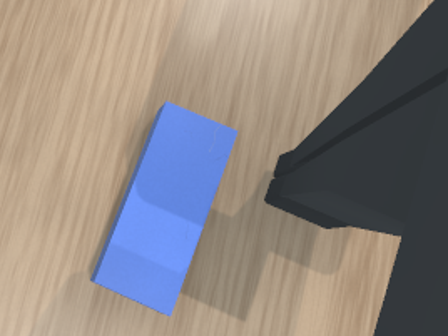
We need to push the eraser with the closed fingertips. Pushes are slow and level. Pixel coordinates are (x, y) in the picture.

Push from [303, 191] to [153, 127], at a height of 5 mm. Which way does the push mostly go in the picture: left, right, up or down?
left

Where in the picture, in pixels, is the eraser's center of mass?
[163, 206]

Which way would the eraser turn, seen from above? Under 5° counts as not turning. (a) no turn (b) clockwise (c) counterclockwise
c
